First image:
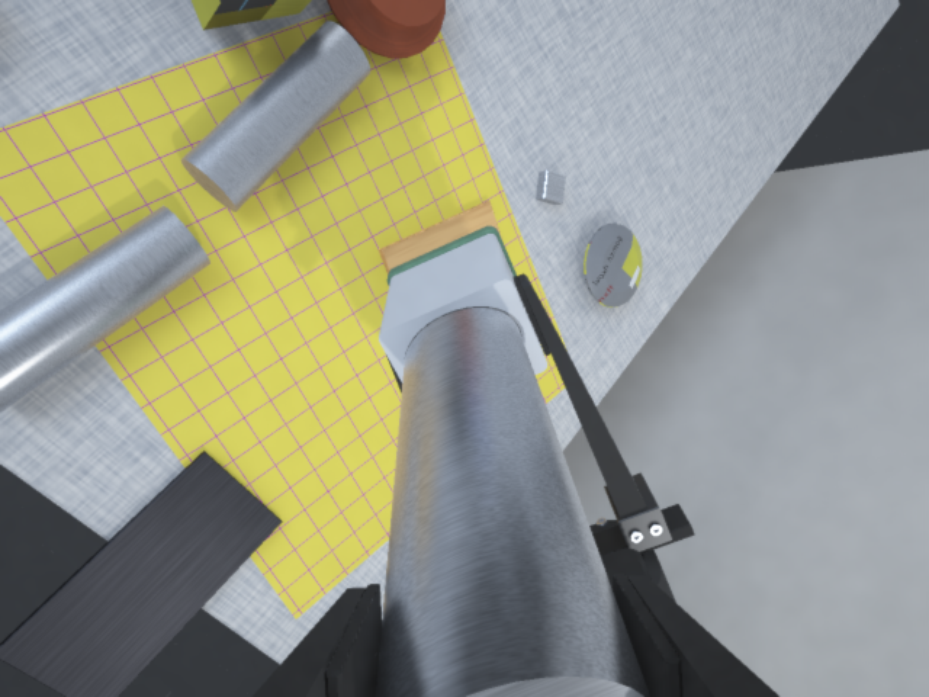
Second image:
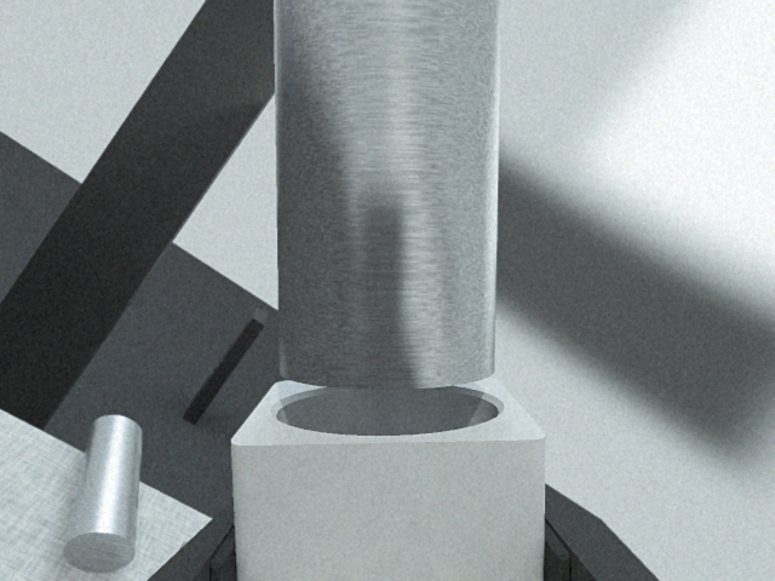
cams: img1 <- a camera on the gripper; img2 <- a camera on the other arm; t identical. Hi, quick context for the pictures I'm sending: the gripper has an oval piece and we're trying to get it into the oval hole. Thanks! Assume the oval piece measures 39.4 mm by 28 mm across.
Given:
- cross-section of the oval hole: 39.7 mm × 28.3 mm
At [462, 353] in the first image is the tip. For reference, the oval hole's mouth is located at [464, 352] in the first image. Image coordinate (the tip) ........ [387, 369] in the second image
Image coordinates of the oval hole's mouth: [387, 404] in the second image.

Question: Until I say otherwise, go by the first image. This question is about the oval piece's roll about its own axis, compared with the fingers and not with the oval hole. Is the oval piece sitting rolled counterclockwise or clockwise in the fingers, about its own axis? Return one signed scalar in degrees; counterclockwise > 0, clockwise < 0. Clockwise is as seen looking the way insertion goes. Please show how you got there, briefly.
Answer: Across its tip, its midline runs from [408, 379] to [516, 326]
Square in the fingers, that would run from [401, 357] to [522, 348]
So it's rolled about 24° counterclockwise
So: 24

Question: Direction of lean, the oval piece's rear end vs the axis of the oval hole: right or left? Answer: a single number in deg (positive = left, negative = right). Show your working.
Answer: Tip at [462, 353]
50 mm back along its center line: [472, 437]
If it were straight, that would be at [470, 440]
The difference has a component of 2.5 px right
At about 4.08 px/mm, that's 2.5 / 4.08 = 0.6 mm
Its rear end leans asin(0.6 / 50) = 1° that way, so its tip points left
So: -1

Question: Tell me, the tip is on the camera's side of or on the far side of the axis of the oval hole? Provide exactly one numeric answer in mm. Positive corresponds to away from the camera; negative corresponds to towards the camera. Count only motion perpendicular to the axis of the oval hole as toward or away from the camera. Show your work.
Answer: The first image: tip at [462, 353], oval hole at [464, 352]
The second image: tip at [387, 369], oval hole at [387, 404]
Let g be the gap along the axis, d the offset away from the first image's camera, and s the offset to the right in the first image
s ≈ -0.8 mm
In the first image it looks 0.2 mm out along the axis: 0.43 g + 0.9 d = 0.2
In the second image it looks 6.4 mm out along the axis: 0.95 g - 0.29 d - 0.1 s = 6.4
Solving: g = 5.9 mm, d = -2.6 mm
So: -2.6

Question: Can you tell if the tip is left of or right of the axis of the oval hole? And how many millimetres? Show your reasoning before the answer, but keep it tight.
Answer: Tip at [462, 353], oval hole at [464, 352]
Gap along the axis ≈ 5.8 mm
Pushed straight in, it lands at [461, 345]
Its miss has a component of 2.3 px left
Scale that way ≈ 3.04 px/mm
Offset = 2.3 / 3.04 = 0.8 mm
So: Left, 0.8 mm

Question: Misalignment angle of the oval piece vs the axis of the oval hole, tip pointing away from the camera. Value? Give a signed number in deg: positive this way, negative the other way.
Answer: 1

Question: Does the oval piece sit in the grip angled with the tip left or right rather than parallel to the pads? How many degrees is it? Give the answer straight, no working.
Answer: Left, 3 deg

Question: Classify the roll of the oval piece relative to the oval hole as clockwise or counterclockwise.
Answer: Counterclockwise

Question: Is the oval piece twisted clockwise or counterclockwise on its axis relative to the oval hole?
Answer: Counterclockwise
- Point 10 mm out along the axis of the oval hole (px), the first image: [465, 366]
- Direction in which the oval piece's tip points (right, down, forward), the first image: [-0.05, -0.40, 0.91]
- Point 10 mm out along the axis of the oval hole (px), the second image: [386, 349]
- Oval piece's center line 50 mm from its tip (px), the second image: [387, 91]
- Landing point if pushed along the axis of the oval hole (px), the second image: [387, 400]

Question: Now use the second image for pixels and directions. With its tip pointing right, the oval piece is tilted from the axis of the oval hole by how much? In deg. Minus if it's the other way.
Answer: -1

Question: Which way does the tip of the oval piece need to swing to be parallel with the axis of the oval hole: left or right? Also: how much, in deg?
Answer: Right, 1 deg
